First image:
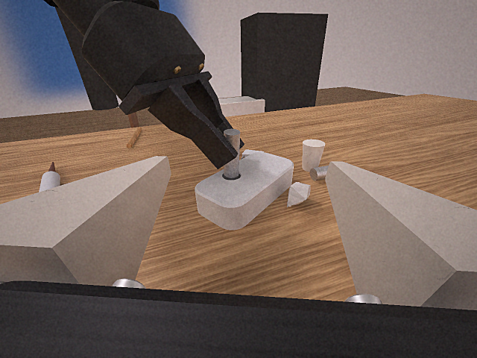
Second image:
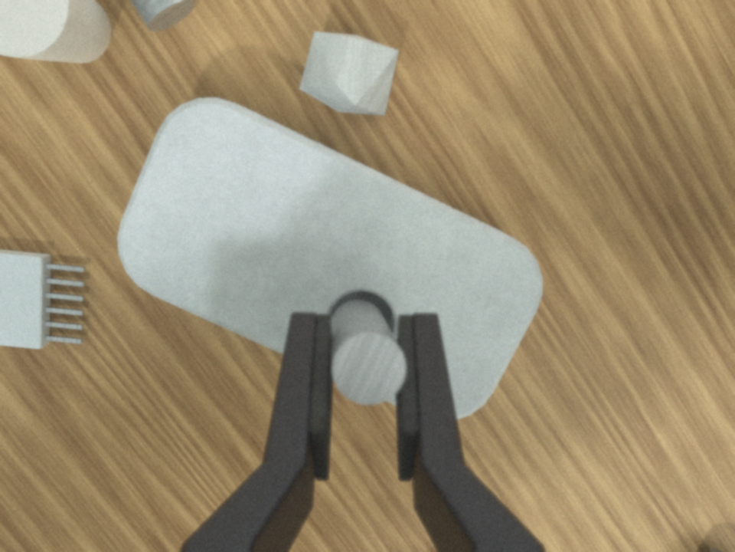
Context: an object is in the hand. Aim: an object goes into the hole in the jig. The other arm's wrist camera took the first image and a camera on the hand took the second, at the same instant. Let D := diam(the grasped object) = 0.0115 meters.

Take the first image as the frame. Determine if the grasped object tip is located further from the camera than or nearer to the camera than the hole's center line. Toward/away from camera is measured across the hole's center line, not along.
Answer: further
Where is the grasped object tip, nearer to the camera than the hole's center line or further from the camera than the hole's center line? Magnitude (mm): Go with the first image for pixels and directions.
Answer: 0.9 mm further
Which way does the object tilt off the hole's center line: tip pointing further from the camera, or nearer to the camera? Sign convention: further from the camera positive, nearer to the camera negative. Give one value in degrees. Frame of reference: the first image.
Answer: 4.7
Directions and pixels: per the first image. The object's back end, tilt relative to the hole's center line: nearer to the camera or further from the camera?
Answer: nearer
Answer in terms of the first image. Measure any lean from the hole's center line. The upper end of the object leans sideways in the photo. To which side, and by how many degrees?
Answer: Right, 2.7°
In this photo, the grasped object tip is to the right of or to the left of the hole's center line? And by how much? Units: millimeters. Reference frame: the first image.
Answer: 0.2 mm left
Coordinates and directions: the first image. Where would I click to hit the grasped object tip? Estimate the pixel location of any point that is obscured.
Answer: (231, 173)
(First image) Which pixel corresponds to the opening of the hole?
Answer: (231, 175)
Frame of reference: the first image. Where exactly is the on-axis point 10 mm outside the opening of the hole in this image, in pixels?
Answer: (231, 163)
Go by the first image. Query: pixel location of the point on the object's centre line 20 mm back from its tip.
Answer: (231, 151)
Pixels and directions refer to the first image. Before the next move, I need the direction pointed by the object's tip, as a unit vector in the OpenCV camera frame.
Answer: [-0.02, 0.84, 0.55]
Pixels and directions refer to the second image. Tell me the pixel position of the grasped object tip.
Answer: (357, 327)
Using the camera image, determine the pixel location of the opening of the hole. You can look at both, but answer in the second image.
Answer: (361, 324)
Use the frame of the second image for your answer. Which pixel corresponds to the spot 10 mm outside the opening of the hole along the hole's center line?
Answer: (361, 336)
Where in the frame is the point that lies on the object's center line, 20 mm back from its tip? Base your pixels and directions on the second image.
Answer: (363, 348)
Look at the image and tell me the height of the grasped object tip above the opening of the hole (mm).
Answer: 0.7
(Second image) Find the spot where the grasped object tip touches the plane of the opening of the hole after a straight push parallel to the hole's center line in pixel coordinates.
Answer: (357, 326)
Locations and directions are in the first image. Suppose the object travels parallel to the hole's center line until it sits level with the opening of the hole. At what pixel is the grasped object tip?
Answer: (231, 174)
